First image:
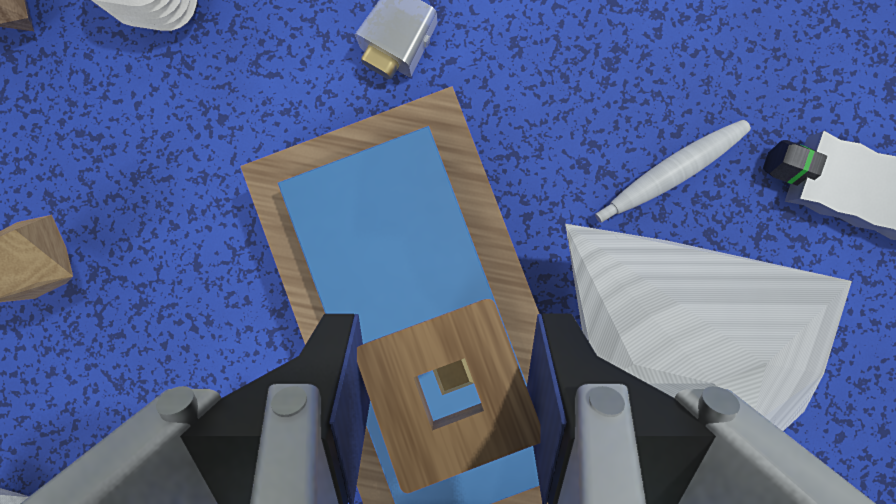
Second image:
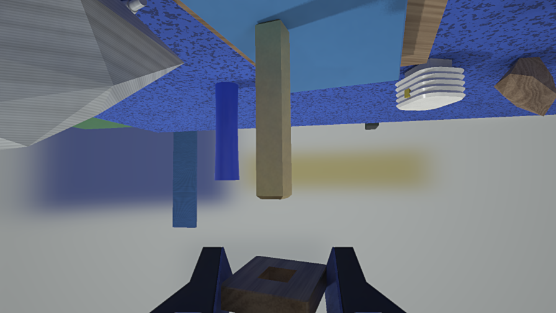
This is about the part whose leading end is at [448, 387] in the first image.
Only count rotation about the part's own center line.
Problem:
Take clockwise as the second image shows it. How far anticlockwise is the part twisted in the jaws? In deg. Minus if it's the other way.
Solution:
-20
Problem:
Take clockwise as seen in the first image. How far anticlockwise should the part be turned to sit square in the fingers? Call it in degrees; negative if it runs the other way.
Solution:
-20
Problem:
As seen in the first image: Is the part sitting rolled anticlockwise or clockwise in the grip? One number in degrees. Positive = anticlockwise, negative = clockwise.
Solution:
+20
